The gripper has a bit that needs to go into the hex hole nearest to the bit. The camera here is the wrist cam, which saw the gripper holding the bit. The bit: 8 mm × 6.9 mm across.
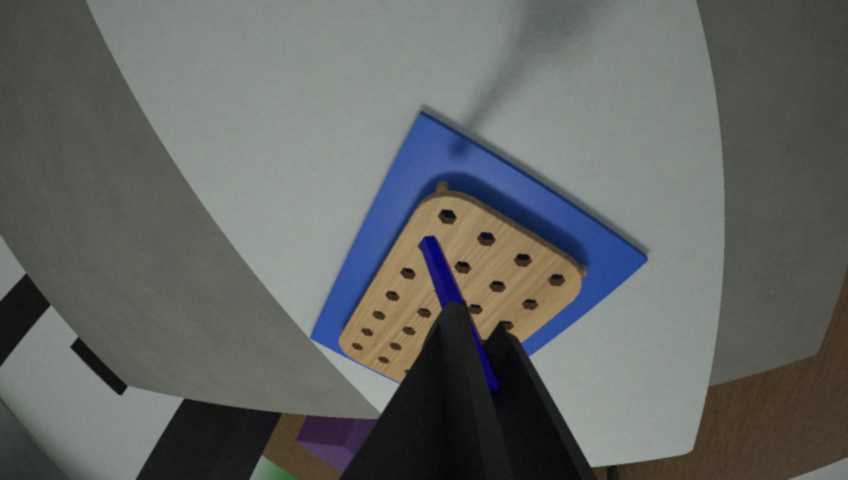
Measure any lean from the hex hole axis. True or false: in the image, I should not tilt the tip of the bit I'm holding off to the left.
True
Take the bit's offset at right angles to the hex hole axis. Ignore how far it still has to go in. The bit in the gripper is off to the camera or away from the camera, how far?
To the camera, 0.8 mm.
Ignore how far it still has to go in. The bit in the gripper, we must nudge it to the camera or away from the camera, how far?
Away from the camera, 0.8 mm.
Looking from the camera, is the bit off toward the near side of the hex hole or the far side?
Near side
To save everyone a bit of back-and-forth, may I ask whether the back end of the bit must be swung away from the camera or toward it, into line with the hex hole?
Away
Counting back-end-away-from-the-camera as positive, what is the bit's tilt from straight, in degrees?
-16 degrees
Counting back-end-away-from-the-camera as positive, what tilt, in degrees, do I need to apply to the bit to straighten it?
16 degrees
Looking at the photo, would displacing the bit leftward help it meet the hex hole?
No
